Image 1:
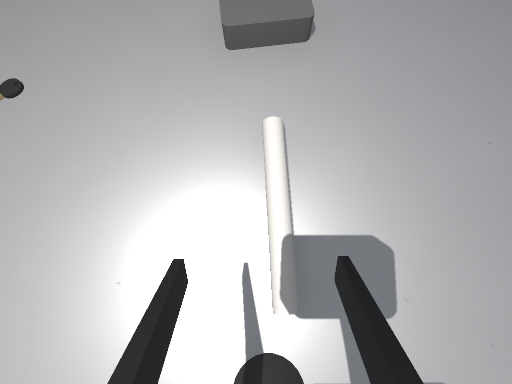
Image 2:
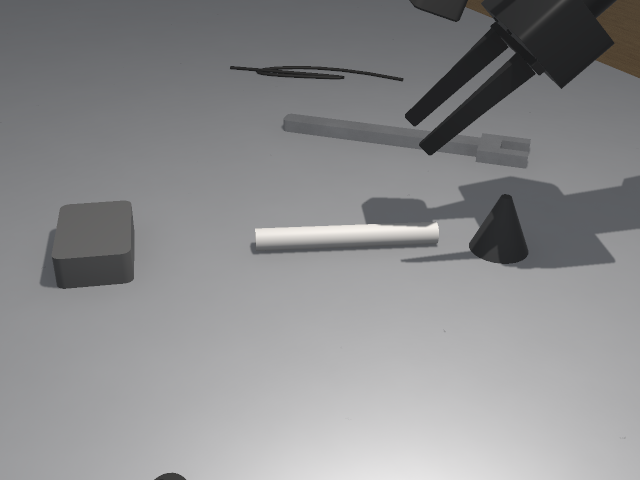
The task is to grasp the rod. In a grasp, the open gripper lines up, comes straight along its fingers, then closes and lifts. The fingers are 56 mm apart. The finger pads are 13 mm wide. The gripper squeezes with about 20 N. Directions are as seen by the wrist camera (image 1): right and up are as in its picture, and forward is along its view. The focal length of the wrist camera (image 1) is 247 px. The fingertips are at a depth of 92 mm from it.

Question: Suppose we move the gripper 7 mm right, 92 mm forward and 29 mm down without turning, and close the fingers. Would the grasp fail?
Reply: No

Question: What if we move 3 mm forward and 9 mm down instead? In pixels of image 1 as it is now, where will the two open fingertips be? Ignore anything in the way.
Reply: (187, 291) and (333, 289)

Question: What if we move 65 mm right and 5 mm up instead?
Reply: (358, 256) and (509, 253)
